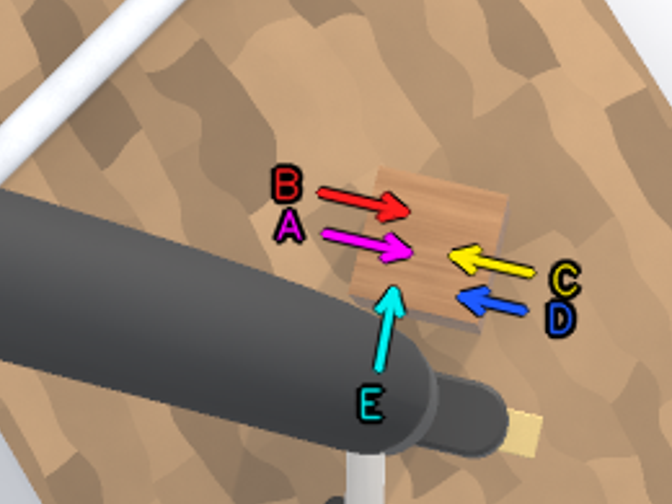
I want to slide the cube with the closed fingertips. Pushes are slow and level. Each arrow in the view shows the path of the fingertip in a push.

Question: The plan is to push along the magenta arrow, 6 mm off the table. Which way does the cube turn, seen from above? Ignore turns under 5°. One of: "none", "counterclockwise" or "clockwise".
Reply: none
